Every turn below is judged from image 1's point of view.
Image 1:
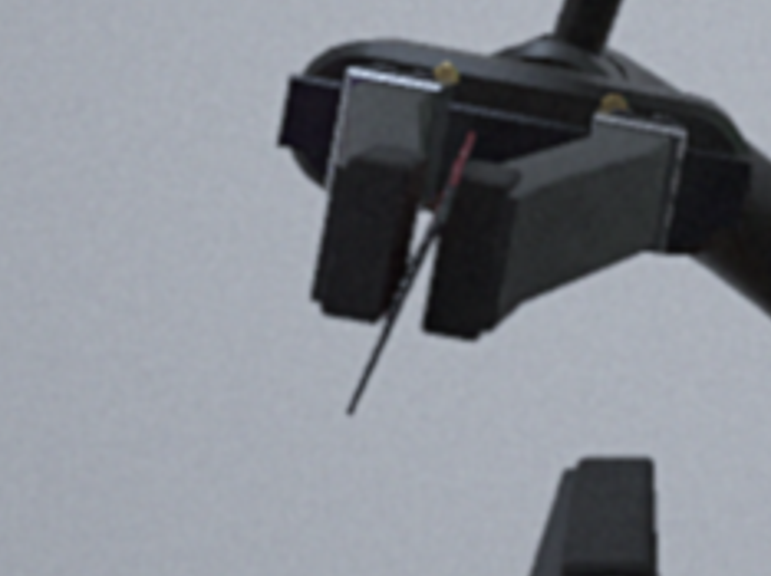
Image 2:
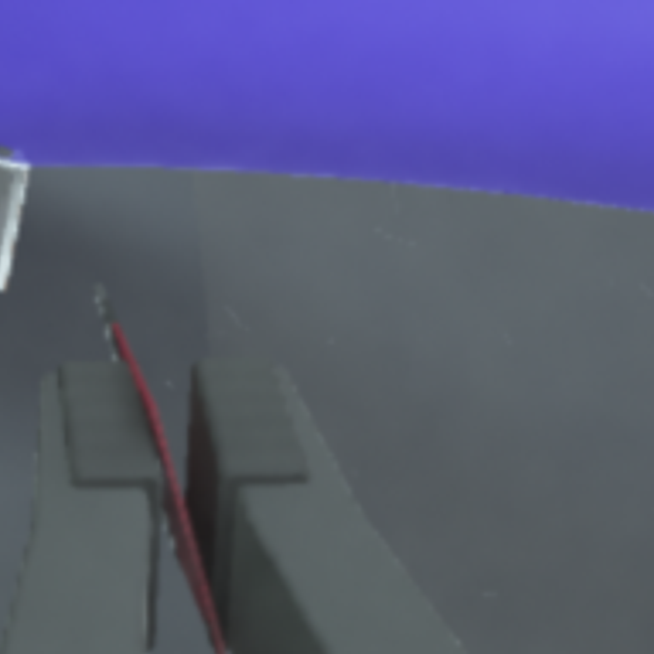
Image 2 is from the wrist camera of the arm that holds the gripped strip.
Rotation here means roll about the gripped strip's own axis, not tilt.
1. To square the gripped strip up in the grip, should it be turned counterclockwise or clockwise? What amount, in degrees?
counterclockwise, 15°
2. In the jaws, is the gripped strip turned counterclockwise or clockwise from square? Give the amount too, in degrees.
clockwise, 15°
